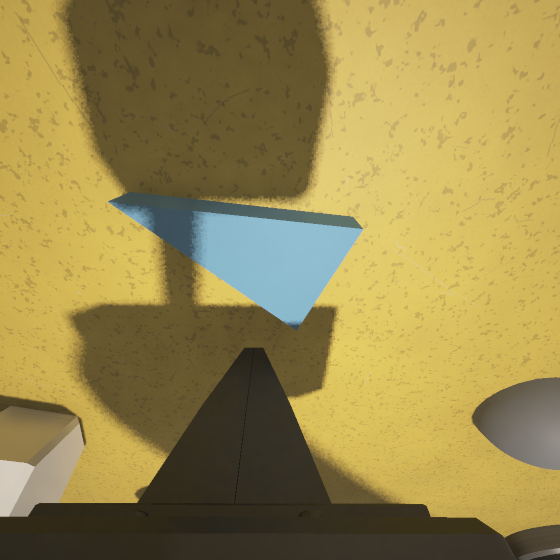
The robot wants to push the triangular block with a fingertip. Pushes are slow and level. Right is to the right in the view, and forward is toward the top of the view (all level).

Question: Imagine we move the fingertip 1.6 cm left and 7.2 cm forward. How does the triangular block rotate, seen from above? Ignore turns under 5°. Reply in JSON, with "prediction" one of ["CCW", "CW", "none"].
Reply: {"prediction": "CW"}

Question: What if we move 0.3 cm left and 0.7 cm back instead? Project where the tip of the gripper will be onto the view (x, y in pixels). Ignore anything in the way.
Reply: (249, 364)
